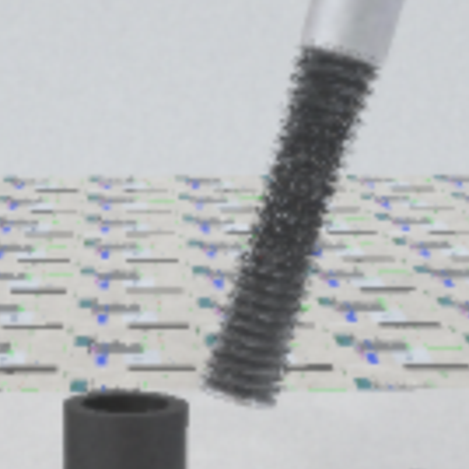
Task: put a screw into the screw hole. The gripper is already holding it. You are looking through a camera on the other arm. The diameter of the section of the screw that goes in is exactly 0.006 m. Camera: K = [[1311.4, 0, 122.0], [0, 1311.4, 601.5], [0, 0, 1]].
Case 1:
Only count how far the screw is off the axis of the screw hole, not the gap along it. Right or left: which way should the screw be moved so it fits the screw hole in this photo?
left

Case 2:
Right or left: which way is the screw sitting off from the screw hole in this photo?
right

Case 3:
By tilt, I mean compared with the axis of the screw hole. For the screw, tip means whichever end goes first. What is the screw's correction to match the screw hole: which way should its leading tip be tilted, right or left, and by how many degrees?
Right, 15 degrees

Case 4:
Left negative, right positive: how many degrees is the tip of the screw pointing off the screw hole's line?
-15°

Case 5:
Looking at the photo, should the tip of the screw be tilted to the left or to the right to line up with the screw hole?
To the right.
